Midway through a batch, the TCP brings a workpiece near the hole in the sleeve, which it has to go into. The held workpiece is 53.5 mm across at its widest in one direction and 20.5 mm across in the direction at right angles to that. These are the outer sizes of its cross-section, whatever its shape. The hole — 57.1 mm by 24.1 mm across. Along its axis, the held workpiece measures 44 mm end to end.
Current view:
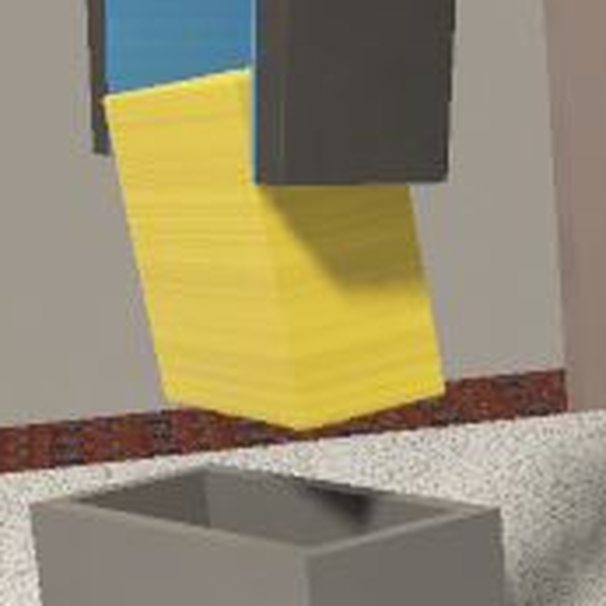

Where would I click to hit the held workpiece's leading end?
[297, 399]
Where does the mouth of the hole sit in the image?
[253, 505]
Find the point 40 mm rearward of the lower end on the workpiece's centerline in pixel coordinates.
[241, 107]
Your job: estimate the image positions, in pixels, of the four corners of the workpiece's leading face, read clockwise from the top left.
[166, 402], [291, 370], [445, 395], [304, 432]
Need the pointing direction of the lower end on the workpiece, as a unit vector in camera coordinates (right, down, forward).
[0.18, 0.94, 0.30]
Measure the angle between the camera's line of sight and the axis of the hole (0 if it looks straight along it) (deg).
79°
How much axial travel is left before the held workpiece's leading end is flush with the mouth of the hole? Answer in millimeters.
11.3 mm
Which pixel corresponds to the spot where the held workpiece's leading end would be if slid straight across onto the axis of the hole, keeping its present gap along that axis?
[244, 422]
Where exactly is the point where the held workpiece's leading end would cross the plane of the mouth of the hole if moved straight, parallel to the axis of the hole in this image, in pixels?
[305, 478]
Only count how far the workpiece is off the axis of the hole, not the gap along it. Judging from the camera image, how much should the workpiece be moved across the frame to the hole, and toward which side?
7.5 mm toward the left
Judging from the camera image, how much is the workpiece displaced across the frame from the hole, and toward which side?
7.5 mm toward the right
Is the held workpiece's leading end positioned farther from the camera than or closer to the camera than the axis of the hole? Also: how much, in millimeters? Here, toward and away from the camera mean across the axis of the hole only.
Can't tell exactly from this view: probably between 9.0 mm farther and 20.0 mm farther. I'd look again from closer, or from another side.
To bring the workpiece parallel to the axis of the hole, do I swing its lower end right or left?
left
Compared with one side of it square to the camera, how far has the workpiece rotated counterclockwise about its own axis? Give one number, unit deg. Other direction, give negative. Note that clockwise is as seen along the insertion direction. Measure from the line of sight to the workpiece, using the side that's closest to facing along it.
21
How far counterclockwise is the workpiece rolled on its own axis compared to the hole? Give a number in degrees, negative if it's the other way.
-15
